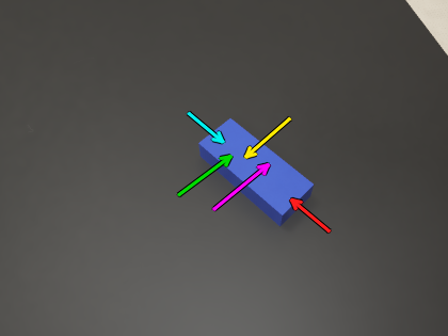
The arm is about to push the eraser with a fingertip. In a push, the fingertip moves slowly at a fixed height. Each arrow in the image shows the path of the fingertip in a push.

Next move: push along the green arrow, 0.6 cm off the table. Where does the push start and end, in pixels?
From [179, 194] to [230, 156]

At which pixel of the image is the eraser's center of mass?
[254, 169]

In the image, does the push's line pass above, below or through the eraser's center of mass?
Above it

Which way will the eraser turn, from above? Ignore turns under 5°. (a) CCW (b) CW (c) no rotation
b
